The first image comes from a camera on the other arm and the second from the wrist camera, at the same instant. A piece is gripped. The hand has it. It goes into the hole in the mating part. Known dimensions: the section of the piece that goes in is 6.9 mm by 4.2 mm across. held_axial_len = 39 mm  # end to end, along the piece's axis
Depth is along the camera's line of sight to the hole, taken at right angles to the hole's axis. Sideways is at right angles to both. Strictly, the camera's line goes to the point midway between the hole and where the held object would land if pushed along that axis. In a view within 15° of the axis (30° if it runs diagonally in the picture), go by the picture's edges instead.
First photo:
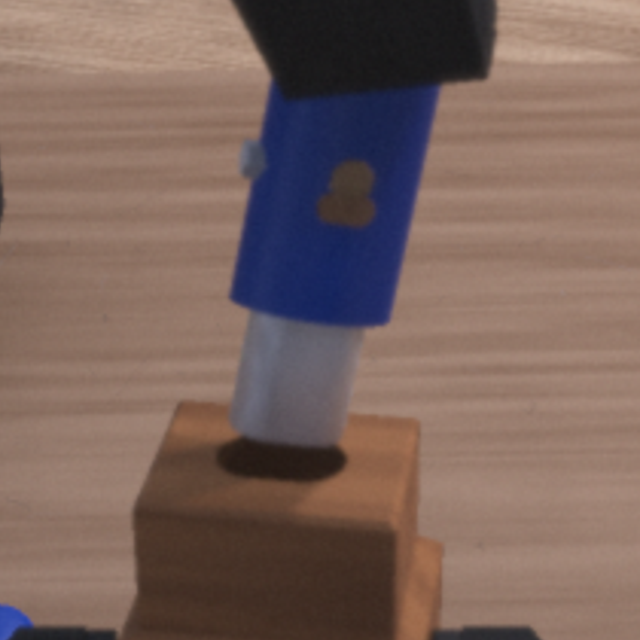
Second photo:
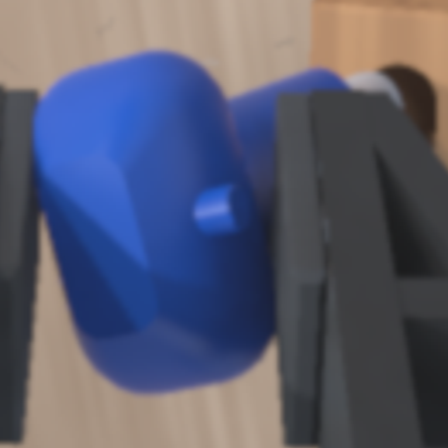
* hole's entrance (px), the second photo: (399, 118)
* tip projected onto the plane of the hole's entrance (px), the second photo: (379, 117)
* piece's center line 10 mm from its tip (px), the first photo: (317, 271)

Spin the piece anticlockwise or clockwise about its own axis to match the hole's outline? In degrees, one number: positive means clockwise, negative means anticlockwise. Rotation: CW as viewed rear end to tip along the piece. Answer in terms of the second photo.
21

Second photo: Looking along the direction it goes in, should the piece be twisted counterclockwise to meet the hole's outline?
No.

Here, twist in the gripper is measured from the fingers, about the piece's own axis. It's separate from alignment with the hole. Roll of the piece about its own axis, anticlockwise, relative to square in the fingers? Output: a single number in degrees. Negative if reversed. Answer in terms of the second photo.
18
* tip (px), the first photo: (284, 432)
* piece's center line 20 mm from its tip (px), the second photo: (251, 178)
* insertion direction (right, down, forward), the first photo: [0.01, 0.88, 0.47]
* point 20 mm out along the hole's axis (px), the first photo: (276, 142)
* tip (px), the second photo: (377, 122)
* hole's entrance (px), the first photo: (281, 457)
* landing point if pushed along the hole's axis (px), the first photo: (284, 446)

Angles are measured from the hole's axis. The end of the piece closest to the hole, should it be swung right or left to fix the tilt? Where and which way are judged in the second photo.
It should be swung left.

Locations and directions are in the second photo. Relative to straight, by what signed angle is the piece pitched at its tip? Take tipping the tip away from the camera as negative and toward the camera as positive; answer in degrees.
-5°

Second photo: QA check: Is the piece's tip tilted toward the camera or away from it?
The tip is tilted 5° away from the camera.

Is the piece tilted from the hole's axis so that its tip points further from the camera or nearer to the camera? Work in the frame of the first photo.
nearer

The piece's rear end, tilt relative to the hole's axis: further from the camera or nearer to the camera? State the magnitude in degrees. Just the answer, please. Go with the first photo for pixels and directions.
further, 11°

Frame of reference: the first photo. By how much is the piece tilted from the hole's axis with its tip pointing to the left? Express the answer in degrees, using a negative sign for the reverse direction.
12

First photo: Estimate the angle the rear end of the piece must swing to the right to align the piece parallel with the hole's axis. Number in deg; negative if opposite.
-12
